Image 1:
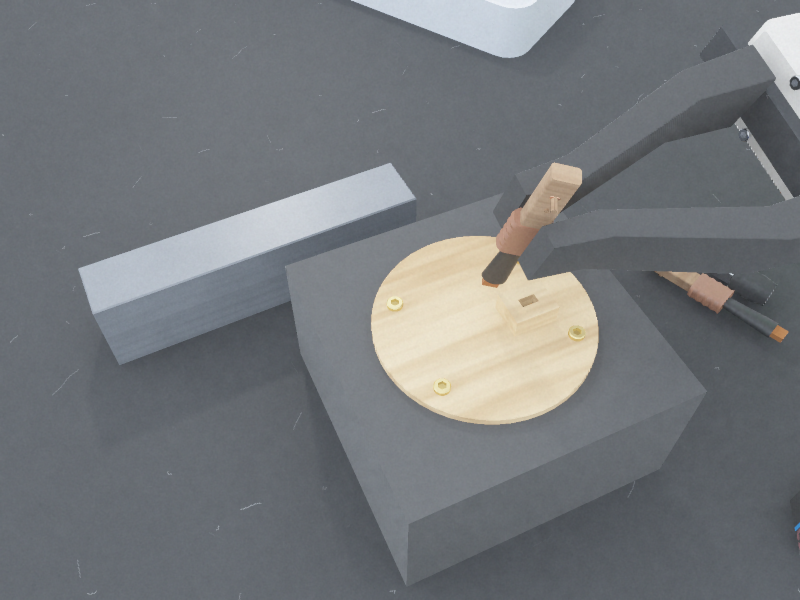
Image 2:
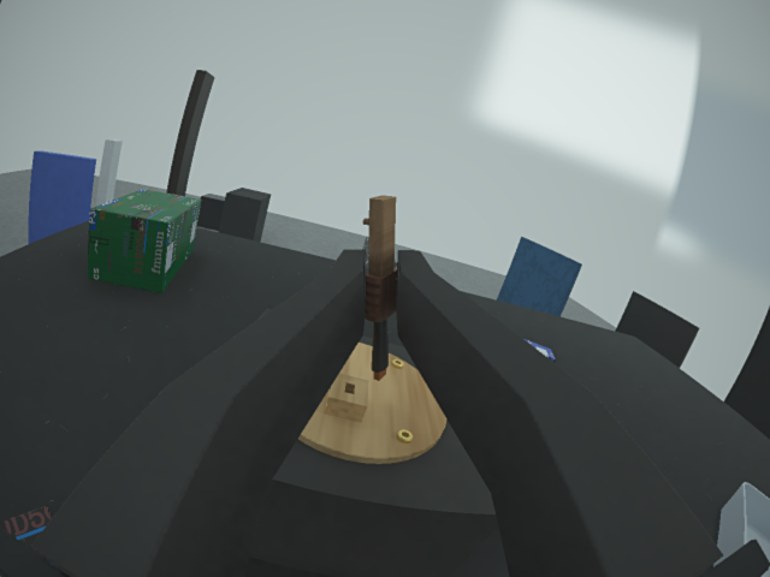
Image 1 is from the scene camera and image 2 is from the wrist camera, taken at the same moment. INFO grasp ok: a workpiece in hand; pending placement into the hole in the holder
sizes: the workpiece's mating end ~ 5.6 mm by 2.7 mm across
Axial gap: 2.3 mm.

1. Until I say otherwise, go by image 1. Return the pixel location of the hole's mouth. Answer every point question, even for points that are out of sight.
(528,300)

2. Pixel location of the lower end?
(489,283)

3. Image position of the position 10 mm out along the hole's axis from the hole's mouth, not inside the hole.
(532,282)

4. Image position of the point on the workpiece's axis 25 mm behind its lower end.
(513,249)

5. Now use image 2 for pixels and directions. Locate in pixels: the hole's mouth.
(349,388)

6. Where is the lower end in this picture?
(379,376)

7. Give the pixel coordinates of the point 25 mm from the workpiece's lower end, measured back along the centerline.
(380,320)

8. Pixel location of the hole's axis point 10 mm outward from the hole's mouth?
(357,366)

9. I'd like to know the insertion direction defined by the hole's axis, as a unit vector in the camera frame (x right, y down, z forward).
[-0.29, 0.91, 0.29]

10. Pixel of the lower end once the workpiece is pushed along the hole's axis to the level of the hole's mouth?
(378,381)

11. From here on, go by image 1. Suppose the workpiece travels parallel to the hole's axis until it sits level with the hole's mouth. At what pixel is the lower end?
(488,287)

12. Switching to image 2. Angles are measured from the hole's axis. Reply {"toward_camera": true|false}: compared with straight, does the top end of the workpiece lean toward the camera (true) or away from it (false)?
{"toward_camera": true}

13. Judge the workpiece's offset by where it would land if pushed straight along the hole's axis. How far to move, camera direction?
11.1 mm toward the camera.

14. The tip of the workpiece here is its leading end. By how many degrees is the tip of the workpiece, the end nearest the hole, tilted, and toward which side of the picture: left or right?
15° to the right

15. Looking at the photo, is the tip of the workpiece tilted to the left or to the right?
To the right.

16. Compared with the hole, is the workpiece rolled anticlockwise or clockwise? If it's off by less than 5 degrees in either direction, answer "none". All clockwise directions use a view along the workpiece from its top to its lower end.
clockwise

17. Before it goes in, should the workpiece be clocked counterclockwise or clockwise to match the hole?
counterclockwise

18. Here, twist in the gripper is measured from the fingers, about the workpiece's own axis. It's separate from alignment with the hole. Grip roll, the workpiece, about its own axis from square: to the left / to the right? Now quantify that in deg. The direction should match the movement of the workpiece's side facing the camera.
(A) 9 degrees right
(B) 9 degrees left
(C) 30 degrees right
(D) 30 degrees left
D

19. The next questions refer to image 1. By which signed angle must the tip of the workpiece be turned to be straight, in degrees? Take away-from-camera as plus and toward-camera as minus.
-10°

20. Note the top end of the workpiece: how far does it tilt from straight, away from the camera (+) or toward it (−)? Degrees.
-10°
